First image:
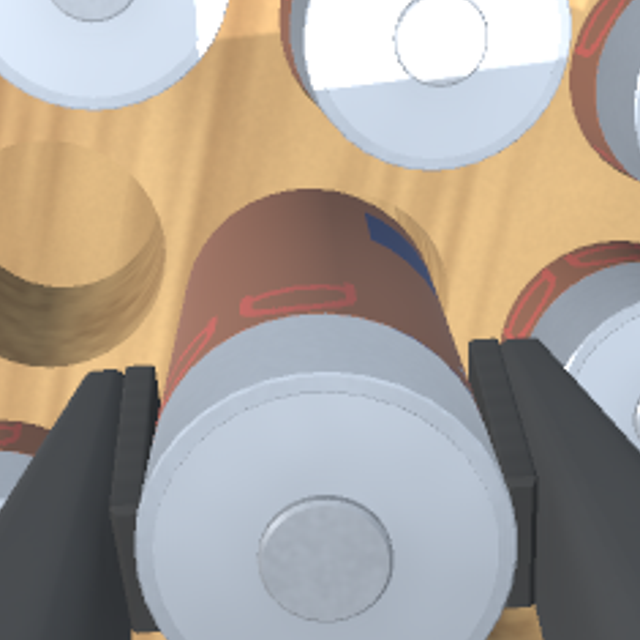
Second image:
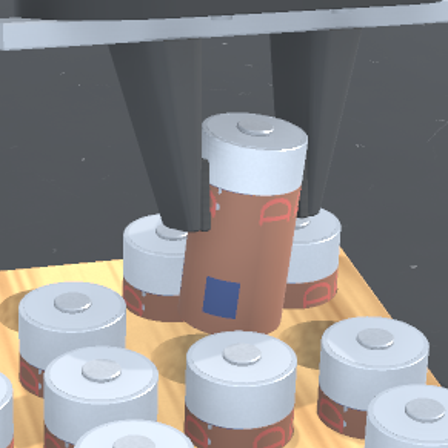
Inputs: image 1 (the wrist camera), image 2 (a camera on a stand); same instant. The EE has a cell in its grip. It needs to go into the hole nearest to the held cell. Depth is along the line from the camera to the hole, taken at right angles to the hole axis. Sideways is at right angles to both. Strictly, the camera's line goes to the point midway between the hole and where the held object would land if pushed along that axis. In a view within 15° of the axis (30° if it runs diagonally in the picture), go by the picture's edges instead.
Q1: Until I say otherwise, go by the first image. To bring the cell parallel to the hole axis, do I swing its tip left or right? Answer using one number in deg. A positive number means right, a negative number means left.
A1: -6
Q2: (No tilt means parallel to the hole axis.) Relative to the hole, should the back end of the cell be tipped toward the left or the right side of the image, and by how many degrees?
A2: Toward the right side, 6 degrees
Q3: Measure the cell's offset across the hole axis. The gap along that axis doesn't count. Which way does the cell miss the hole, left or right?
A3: left
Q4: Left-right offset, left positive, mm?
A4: 2.9 mm
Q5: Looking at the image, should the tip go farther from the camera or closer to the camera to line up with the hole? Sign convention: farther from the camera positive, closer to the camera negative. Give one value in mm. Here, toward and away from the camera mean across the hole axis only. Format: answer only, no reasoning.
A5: 5.7
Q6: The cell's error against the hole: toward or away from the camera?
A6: Toward
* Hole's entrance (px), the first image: (335, 303)
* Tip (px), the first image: (309, 308)
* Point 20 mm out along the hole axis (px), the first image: (365, 366)
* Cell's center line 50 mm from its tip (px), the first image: (325, 554)
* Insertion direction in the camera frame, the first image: [-0.07, -0.24, 0.97]
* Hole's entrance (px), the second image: (202, 359)
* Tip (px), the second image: (229, 316)
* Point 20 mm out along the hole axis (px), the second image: (205, 290)
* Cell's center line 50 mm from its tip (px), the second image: (255, 130)
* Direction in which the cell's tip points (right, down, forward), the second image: [-0.15, 0.93, 0.34]
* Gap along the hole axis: 13.5 mm
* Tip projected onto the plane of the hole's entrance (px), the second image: (227, 362)
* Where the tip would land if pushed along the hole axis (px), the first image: (294, 271)
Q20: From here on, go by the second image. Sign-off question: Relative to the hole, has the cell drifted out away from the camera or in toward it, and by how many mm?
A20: In toward the camera, 1.3 mm
